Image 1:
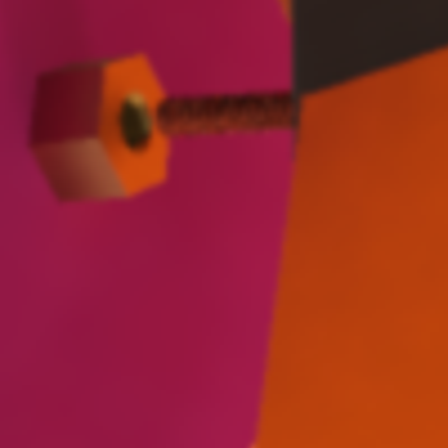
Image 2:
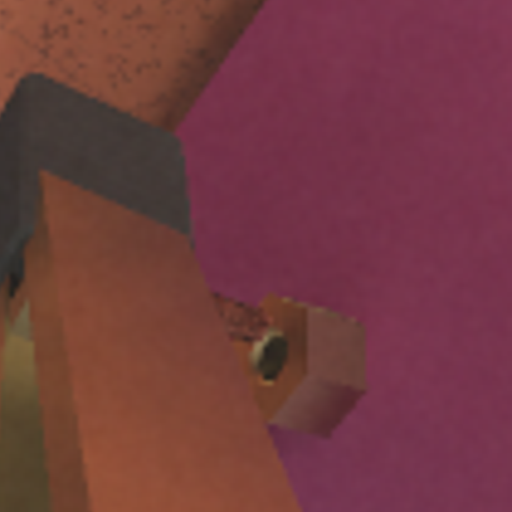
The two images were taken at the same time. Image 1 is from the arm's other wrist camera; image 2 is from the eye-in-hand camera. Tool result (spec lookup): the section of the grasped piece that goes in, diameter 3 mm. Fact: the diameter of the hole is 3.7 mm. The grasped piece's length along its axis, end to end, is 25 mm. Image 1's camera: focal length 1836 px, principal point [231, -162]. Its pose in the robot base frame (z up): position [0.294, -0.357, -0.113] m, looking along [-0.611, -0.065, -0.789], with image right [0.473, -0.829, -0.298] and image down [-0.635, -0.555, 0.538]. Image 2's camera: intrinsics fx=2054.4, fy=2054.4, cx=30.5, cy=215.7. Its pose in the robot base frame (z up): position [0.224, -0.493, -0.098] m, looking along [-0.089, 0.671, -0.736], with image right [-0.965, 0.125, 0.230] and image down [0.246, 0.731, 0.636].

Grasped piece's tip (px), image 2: [258, 326]
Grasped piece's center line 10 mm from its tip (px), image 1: [283, 109]
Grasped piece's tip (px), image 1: [163, 117]
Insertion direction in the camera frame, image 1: [-0.88, 0.16, 0.44]
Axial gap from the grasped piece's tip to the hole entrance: 1.1 mm
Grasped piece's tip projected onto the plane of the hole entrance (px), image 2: [268, 329]
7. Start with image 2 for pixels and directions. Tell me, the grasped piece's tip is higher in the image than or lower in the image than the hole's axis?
Higher
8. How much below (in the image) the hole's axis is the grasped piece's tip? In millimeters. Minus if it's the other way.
-2.1
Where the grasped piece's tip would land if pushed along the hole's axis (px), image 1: [151, 118]
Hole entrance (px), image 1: [136, 123]
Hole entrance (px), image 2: [268, 356]
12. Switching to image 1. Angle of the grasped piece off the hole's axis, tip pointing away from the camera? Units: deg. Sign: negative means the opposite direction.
-1
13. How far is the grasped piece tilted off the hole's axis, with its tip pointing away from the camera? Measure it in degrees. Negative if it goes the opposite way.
-1
